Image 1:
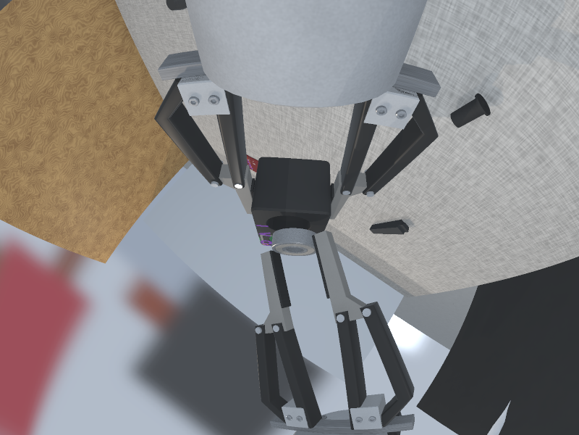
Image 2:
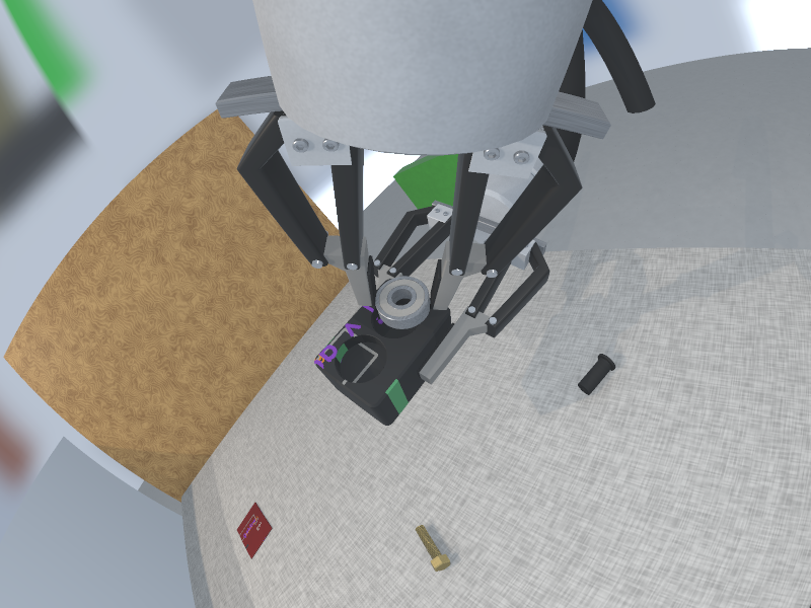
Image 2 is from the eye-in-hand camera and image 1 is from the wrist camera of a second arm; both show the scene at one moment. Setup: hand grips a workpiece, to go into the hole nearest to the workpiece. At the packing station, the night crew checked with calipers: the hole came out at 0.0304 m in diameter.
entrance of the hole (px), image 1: (288, 225)
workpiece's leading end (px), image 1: (295, 236)
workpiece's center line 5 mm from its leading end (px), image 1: (295, 243)
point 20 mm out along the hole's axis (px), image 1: (286, 253)
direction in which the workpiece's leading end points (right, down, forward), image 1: [0.06, -0.91, 0.41]
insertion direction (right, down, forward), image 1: [0.06, -0.91, 0.41]
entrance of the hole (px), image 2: (396, 315)
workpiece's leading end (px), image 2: (404, 306)
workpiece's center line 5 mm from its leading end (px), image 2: (402, 301)
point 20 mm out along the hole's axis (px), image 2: (389, 296)
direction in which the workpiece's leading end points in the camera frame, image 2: [0.15, 0.57, 0.81]
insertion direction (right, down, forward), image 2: [0.15, 0.57, 0.81]
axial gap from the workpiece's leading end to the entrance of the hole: 9 mm
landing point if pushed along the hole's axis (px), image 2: (406, 315)
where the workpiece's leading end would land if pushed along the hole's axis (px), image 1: (296, 223)
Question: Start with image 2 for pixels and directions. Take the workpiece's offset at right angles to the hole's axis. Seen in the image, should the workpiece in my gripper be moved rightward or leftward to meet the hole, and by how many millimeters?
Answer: Leftward, 6 mm
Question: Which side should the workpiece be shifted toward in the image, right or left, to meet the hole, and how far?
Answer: Left, 6 mm
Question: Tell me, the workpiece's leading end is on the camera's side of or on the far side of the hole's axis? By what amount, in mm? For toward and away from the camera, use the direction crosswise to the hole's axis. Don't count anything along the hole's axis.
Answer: 2 mm to the camera's side
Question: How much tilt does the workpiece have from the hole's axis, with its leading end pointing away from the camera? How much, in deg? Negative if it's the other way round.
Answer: 0.1
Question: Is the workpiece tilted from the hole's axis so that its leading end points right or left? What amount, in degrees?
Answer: 0.1° left
